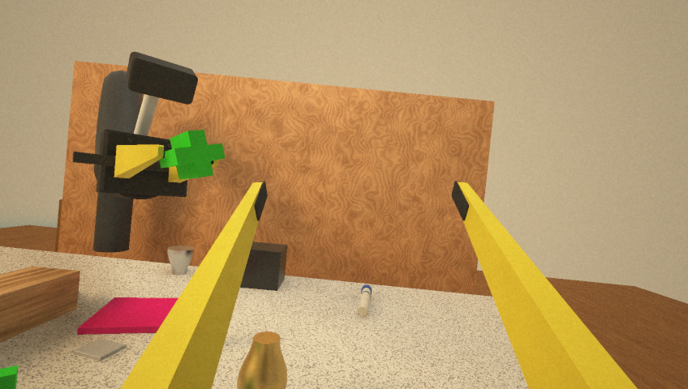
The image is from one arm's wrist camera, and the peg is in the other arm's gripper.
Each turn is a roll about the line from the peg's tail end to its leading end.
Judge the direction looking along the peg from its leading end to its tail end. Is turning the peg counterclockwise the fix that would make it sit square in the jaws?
no
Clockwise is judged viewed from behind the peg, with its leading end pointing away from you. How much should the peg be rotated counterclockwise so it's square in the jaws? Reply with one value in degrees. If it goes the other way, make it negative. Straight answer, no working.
16
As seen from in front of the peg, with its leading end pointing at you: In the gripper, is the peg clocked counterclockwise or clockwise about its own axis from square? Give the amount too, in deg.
16° counterclockwise
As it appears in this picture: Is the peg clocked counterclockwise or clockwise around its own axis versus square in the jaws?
counterclockwise
